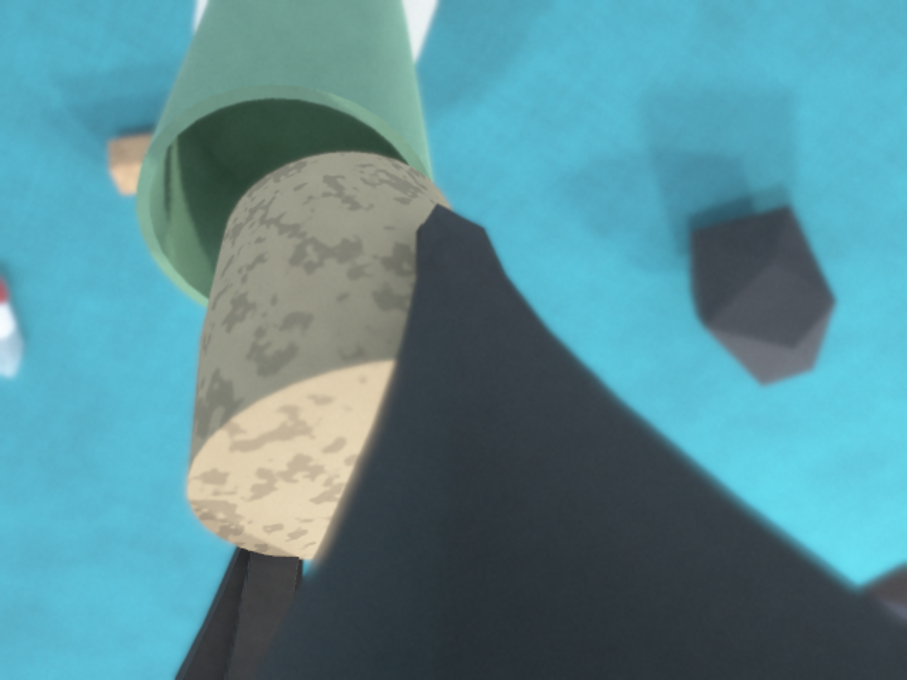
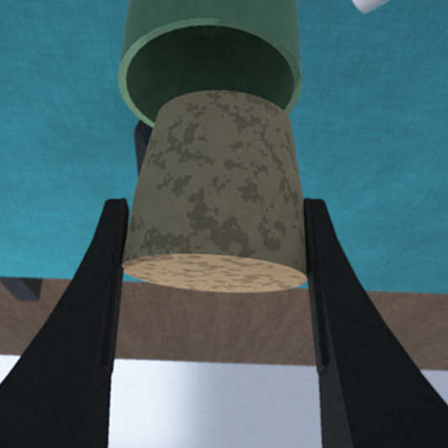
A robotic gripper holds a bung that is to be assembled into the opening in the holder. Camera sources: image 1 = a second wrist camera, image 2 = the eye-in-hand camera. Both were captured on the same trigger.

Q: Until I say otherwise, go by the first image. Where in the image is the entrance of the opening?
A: x=292, y=226
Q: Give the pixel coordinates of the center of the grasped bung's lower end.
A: x=343, y=248
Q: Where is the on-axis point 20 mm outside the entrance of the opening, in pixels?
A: x=280, y=352
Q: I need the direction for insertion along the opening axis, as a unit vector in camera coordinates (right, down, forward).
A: [-0.11, -0.69, 0.72]
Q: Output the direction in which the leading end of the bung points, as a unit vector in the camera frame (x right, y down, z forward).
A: [-0.22, -0.76, 0.62]
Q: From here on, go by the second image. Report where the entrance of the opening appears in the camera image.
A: x=209, y=90
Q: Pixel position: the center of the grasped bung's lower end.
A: x=223, y=126
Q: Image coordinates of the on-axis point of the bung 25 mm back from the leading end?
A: x=214, y=257
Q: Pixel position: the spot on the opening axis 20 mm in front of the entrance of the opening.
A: x=206, y=185
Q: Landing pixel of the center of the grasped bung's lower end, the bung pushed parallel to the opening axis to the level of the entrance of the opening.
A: x=224, y=107
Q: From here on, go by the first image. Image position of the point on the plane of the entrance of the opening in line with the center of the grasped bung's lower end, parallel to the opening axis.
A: x=343, y=226
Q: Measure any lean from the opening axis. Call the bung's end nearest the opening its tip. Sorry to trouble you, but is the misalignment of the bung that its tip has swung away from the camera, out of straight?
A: No
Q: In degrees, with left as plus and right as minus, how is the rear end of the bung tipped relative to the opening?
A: -8°
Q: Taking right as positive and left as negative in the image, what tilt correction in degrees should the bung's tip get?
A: 8°
